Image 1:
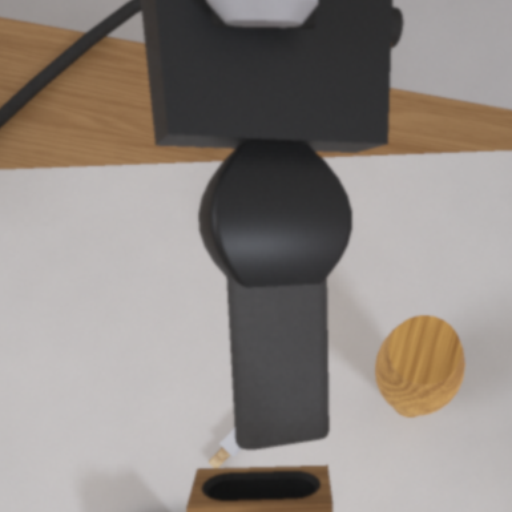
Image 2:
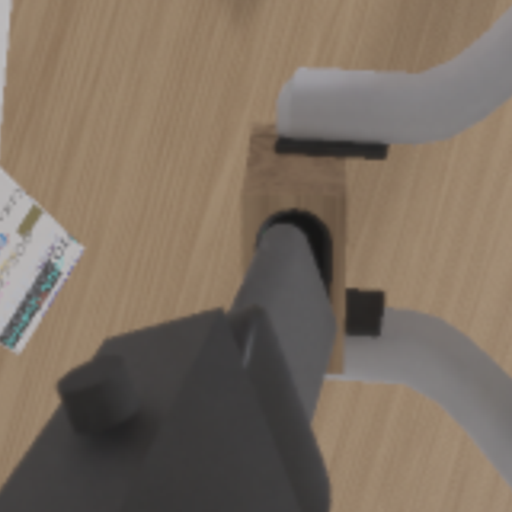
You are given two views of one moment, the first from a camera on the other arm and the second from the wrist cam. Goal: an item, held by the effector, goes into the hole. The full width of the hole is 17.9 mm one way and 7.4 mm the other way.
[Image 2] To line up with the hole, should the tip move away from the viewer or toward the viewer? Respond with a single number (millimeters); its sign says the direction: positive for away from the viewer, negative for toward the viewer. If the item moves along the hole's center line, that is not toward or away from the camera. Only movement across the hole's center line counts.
+3.9
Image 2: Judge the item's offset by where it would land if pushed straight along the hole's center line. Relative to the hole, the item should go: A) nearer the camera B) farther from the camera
B
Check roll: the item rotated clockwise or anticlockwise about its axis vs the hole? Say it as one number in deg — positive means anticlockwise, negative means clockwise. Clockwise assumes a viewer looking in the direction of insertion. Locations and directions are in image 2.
+20
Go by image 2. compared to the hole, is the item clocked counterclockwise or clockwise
counterclockwise
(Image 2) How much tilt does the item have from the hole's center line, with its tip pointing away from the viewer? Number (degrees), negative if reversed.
-1
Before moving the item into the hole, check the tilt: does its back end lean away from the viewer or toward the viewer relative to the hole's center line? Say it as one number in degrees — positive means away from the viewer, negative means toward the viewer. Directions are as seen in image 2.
+1
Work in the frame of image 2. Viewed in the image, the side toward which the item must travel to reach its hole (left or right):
Left
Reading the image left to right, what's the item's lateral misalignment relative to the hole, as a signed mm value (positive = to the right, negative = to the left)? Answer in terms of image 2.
+0.8 mm
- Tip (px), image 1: (283, 440)
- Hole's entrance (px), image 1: (261, 485)
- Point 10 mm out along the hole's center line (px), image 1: (259, 430)
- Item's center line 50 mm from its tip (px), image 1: (272, 103)
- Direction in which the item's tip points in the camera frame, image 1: [0.02, 0.97, 0.24]
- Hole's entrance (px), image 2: (293, 285)
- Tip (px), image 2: (300, 283)
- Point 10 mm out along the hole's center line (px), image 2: (292, 319)
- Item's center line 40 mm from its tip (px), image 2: (237, 460)
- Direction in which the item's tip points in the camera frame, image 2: [0.15, -0.27, 0.95]
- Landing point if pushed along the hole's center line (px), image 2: (301, 256)
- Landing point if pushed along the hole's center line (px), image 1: (284, 487)
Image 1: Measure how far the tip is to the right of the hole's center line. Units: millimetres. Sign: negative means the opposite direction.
+3.8
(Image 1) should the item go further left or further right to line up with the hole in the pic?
further left
